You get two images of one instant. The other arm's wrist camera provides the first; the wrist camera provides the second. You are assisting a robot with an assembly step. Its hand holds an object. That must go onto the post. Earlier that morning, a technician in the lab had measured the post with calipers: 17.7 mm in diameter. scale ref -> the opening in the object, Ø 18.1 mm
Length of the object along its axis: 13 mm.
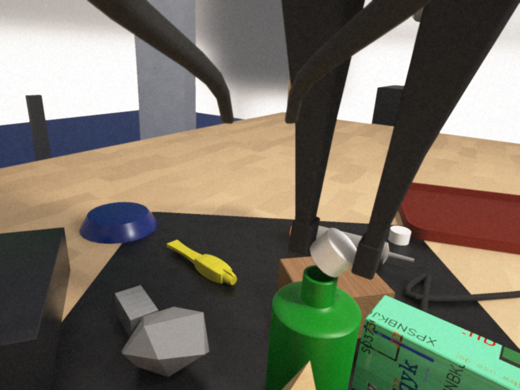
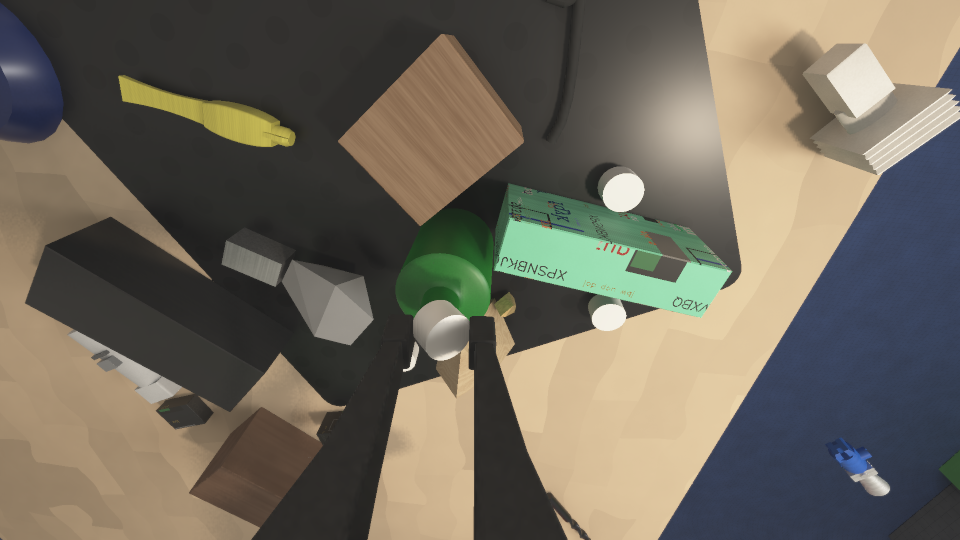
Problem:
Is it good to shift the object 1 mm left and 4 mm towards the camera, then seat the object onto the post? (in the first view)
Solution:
Not yet. Tilt the object's back end 36.1 degrees left and 7.4 degrees away from the camera, pivoting on its leading end. Then make that move, and slide it straight on.
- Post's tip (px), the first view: [320, 273]
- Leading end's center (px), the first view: [325, 259]
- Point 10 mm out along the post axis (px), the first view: [323, 256]
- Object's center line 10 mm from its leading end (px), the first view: [338, 248]
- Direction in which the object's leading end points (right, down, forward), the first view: [-0.59, 0.63, 0.49]
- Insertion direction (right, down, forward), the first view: [-0.06, 0.93, 0.35]
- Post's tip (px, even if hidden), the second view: [436, 320]
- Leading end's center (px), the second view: [434, 321]
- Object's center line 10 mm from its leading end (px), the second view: [445, 333]
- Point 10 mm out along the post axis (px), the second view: [432, 335]
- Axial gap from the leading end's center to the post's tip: 6 mm
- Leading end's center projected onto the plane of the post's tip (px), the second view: [436, 312]
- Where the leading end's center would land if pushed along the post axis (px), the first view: [323, 269]
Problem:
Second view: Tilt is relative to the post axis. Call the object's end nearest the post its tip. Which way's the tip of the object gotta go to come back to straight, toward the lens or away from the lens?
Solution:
Toward
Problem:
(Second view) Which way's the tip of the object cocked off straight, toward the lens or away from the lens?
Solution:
Away
